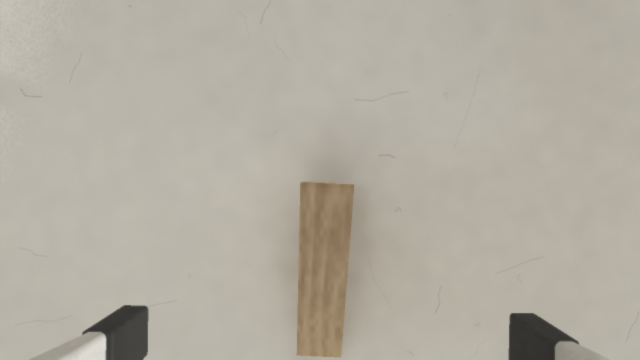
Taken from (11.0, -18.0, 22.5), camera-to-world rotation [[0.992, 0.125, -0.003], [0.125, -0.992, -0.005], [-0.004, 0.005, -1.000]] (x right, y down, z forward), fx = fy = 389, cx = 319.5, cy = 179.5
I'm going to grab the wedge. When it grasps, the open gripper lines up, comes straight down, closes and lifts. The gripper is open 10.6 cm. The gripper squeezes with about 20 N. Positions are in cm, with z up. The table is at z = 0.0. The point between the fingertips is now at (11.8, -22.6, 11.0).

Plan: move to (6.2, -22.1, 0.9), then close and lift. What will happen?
A finger hits the wedge on the way in.

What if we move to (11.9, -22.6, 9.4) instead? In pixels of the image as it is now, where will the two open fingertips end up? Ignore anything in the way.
(172, 312) and (487, 318)

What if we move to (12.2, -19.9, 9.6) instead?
(189, 234) and (508, 240)

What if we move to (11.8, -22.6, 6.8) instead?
(194, 290) and (458, 295)
